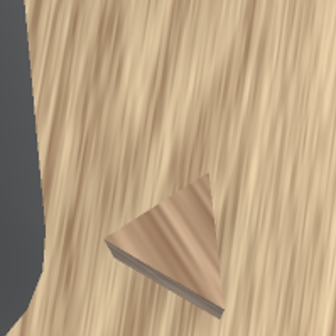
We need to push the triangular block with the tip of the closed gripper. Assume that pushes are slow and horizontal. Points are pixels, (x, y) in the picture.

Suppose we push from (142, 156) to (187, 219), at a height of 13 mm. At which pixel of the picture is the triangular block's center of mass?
(179, 249)

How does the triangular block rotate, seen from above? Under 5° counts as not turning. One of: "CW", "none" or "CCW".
CW
